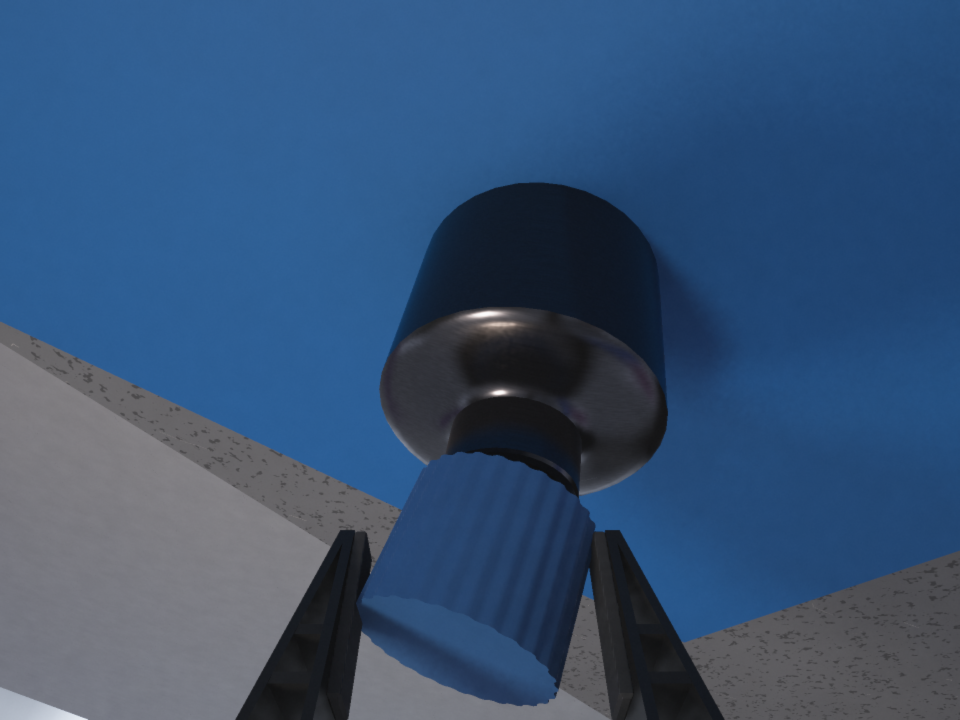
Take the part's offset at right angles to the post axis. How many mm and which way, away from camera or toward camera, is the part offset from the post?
1.7 mm toward the camera.
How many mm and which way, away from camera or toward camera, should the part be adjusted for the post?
1.7 mm away from the camera.
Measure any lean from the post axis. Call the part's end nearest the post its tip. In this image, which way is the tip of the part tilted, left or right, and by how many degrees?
Right, 10.5 degrees
